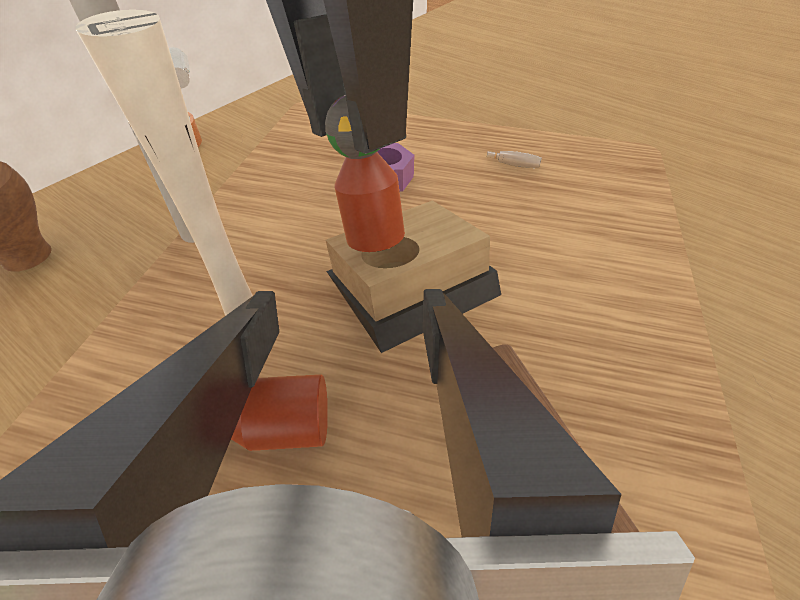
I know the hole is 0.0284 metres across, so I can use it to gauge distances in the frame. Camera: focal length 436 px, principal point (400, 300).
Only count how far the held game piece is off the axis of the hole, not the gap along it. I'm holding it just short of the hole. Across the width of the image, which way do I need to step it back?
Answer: To the right.

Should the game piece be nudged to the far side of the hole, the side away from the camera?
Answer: Yes

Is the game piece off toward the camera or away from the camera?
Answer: toward the camera
